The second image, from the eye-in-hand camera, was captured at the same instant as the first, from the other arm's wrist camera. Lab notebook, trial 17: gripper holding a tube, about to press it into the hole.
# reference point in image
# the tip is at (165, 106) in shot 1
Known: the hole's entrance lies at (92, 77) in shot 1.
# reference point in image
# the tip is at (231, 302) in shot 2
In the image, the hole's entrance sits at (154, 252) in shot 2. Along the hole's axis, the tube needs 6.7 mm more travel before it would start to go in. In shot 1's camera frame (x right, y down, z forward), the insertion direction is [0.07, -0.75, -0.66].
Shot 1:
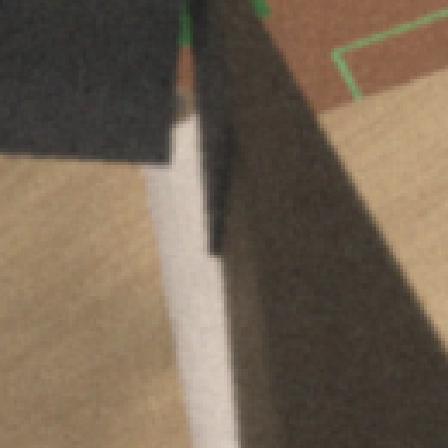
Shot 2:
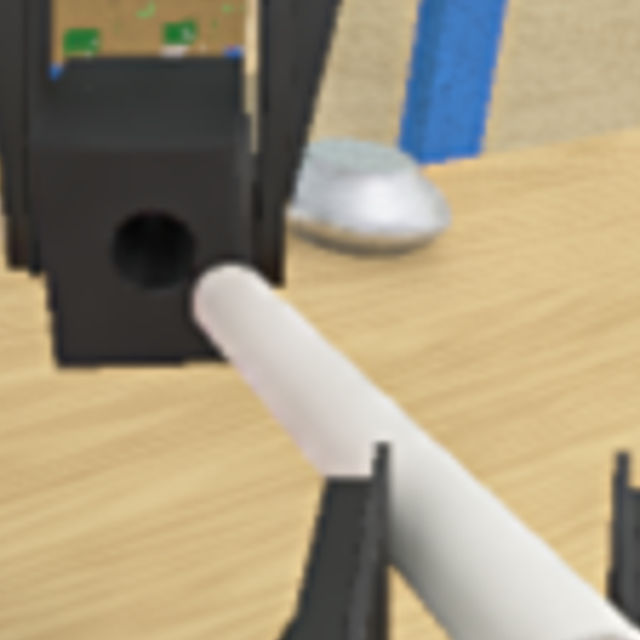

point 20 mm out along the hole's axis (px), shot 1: (91, 206)
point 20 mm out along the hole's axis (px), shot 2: (138, 325)
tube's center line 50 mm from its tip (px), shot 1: (218, 431)
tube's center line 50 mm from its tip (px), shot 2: (333, 413)
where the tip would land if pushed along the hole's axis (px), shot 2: (234, 279)
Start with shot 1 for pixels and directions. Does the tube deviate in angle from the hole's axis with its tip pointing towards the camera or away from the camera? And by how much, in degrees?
away, 10°
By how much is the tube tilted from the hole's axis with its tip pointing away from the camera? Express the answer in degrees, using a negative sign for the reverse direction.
10
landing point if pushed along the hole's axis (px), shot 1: (168, 60)
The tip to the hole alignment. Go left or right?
left
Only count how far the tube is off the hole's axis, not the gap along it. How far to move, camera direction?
2 mm toward the camera.
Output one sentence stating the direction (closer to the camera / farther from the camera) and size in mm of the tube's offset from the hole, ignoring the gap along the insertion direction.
The tube is 2 mm farther from the camera.
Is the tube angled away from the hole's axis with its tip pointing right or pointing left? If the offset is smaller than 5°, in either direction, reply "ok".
left
